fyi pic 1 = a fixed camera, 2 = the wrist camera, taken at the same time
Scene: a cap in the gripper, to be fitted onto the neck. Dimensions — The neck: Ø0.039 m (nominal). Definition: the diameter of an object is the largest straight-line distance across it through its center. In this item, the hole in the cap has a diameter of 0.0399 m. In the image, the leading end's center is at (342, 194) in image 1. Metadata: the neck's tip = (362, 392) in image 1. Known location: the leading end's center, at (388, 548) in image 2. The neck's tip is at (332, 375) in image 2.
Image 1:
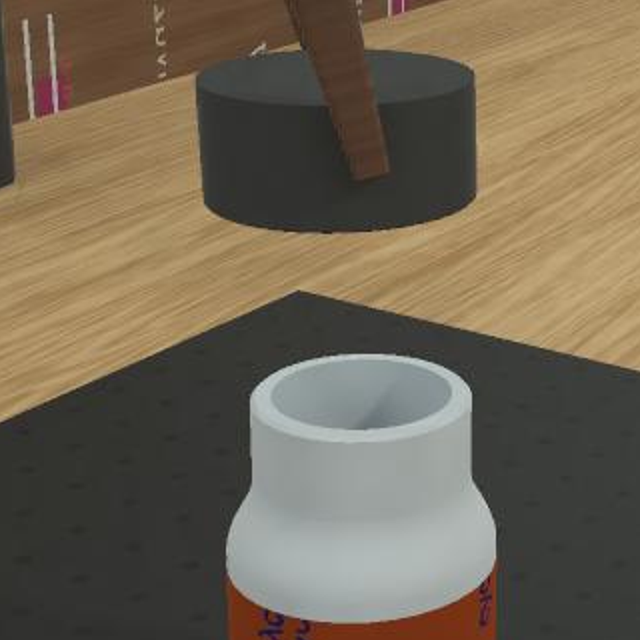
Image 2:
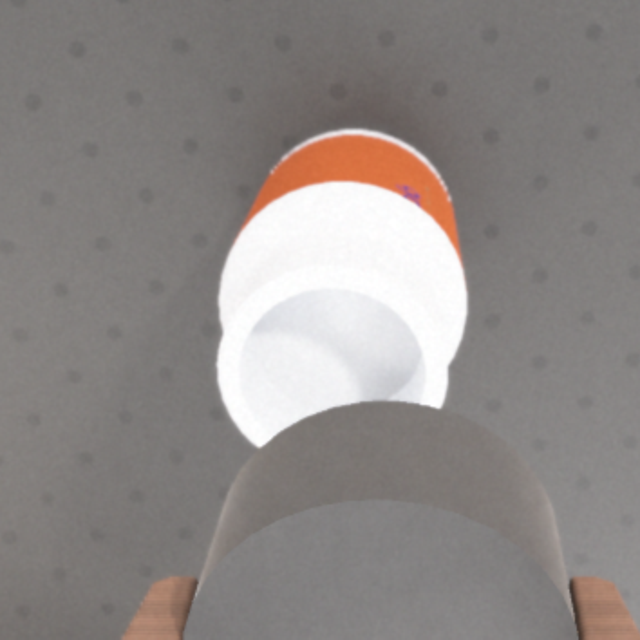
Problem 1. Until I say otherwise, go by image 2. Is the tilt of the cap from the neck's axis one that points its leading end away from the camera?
No
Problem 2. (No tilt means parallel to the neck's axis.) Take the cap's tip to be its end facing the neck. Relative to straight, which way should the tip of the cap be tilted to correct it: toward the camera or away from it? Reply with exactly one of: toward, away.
away
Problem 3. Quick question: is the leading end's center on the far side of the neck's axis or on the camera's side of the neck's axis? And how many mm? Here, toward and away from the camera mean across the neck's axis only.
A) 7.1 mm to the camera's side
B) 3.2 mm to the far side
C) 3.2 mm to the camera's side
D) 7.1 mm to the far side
B
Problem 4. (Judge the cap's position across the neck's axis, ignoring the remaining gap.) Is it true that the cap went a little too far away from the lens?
Yes
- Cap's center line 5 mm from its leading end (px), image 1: (341, 166)
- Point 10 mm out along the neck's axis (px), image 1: (361, 341)
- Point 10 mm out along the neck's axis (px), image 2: (327, 404)
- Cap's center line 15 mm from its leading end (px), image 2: (383, 633)
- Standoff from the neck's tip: 40.6 mm
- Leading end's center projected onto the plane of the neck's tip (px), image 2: (392, 396)
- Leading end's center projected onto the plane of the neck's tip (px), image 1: (345, 417)
